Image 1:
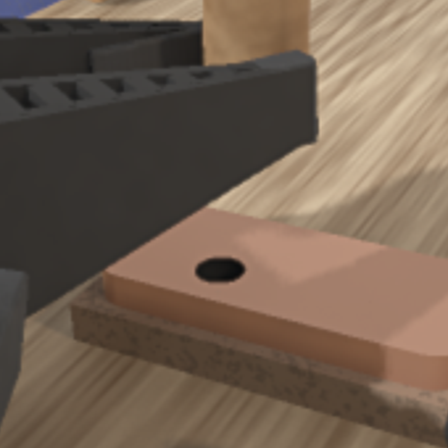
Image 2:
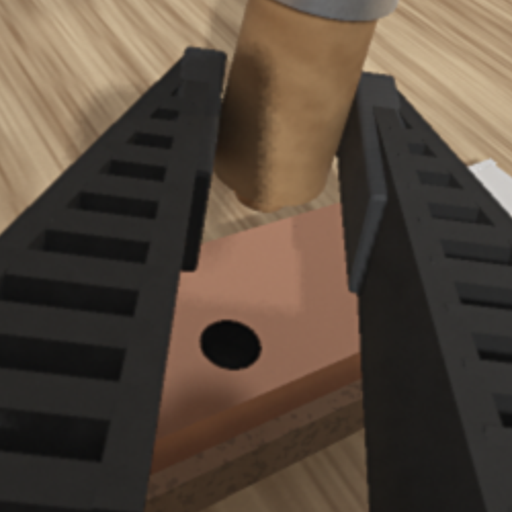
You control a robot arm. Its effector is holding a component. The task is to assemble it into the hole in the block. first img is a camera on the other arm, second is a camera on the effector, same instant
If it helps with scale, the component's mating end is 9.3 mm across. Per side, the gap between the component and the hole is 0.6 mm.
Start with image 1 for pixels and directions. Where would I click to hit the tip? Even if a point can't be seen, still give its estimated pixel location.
[255, 154]
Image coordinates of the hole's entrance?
[220, 269]
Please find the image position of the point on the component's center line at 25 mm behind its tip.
[256, 34]
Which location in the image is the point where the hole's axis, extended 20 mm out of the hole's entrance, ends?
[216, 182]
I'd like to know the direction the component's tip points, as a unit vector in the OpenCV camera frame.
[0.00, 0.87, 0.49]
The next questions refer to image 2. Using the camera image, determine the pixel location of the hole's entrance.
[230, 344]
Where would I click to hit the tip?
[259, 194]
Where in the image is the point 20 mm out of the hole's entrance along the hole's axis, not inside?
[251, 250]
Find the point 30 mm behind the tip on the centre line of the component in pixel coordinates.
[304, 38]
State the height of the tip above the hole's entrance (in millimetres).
24.1 mm
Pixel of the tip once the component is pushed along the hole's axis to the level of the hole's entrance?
[235, 304]
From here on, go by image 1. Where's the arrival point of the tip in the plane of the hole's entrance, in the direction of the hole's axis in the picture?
[258, 258]
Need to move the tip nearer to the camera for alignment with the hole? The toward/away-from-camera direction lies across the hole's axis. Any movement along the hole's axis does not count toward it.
Yes
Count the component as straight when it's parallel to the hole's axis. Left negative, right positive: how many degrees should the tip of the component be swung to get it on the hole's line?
2°
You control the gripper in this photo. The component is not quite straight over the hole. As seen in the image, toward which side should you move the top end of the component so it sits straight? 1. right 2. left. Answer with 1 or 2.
2
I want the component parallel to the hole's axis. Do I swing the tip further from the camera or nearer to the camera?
Nearer
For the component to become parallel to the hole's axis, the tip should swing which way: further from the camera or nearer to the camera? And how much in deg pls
Nearer, 2°
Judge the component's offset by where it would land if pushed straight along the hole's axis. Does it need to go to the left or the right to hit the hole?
left
